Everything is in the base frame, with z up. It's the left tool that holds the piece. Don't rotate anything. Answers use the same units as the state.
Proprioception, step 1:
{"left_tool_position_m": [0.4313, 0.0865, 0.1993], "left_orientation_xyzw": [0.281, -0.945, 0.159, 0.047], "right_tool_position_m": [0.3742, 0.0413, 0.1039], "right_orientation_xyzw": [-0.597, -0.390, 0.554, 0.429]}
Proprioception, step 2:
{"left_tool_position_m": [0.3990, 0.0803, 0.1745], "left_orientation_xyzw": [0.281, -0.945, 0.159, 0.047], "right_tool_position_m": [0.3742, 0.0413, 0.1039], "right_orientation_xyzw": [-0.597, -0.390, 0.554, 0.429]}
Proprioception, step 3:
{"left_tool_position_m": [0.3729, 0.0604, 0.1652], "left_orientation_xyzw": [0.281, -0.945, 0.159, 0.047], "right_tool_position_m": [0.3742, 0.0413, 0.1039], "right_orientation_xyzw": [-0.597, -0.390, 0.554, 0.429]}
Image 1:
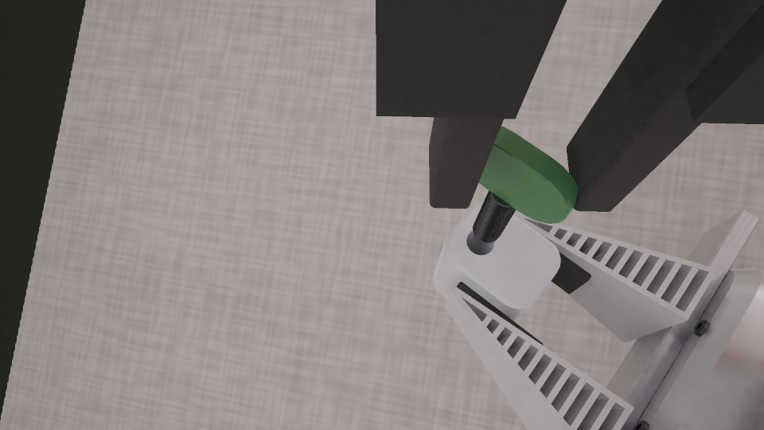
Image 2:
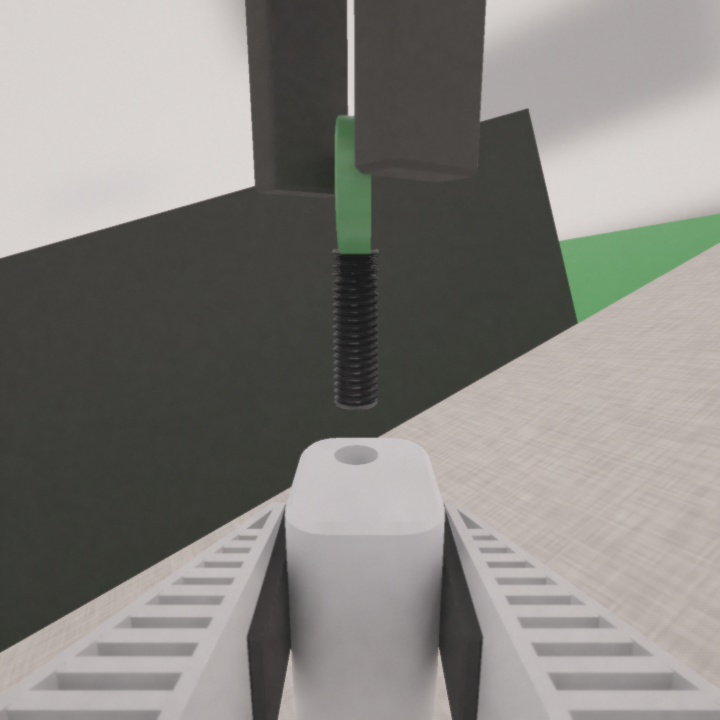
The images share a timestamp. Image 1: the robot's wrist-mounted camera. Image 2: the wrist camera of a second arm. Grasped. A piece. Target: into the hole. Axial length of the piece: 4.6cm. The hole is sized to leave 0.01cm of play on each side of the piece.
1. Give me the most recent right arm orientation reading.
[-0.597, -0.390, 0.554, 0.429]
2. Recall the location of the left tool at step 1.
[0.4313, 0.0865, 0.1993]
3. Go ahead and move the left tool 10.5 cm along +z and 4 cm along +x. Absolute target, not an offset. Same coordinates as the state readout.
[0.4129, 0.0604, 0.2702]
